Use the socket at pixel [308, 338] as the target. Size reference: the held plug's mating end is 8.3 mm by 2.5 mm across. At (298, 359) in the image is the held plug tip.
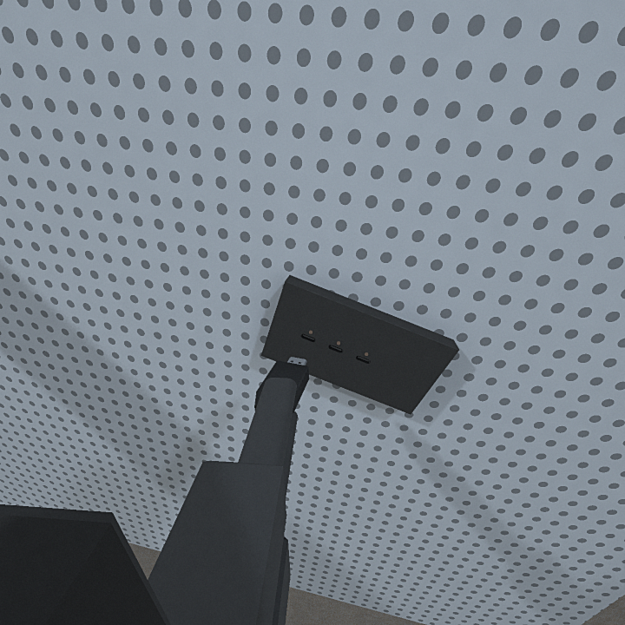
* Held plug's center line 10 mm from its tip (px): (290, 374)
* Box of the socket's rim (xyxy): [300, 333, 315, 342]
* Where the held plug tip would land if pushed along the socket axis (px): (309, 328)
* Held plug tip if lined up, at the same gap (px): (296, 370)
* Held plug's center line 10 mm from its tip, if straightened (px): (293, 373)
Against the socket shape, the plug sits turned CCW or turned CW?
CCW
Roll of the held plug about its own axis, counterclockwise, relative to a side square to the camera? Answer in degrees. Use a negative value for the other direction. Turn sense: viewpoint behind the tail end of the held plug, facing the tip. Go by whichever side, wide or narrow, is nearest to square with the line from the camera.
25
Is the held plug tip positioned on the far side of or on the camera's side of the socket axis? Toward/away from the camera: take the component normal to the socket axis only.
Camera's side
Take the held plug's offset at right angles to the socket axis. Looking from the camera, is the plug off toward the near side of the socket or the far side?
Near side
